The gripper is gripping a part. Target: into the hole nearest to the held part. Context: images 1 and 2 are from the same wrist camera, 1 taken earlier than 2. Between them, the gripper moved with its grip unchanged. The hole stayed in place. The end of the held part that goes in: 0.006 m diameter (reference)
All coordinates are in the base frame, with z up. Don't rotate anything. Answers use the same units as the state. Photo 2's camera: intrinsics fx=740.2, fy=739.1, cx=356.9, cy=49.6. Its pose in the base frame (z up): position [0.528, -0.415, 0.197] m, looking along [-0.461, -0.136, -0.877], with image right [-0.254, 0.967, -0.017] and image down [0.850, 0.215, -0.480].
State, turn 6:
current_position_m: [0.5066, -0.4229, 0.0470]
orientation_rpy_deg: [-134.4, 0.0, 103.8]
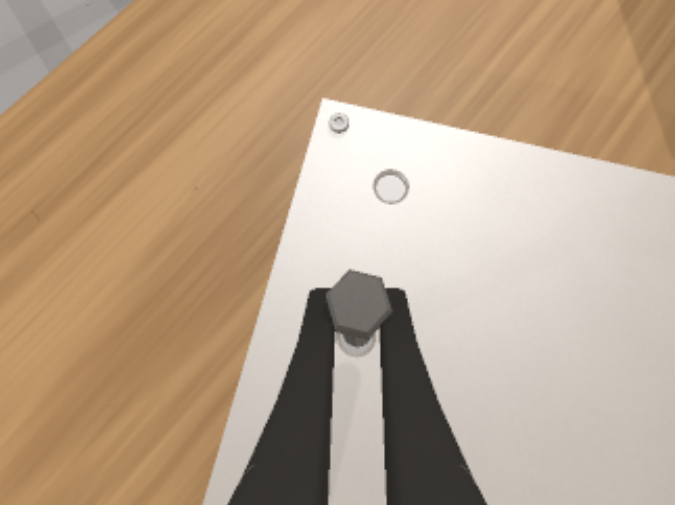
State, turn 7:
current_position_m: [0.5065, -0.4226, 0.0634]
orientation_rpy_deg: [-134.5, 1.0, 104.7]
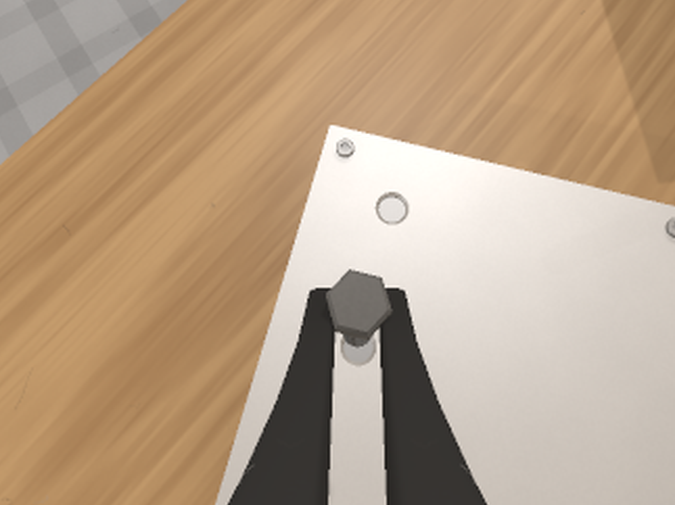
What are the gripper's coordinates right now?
[0.5065, -0.4226, 0.0634]
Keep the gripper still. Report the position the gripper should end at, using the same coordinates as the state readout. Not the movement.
[0.5065, -0.4226, 0.0634]
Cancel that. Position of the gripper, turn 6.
[0.5066, -0.4229, 0.0470]
